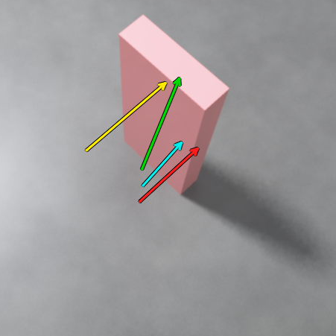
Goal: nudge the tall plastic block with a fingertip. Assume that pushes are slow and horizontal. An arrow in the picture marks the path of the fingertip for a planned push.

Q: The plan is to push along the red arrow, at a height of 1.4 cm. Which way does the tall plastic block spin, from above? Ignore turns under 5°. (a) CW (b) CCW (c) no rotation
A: b
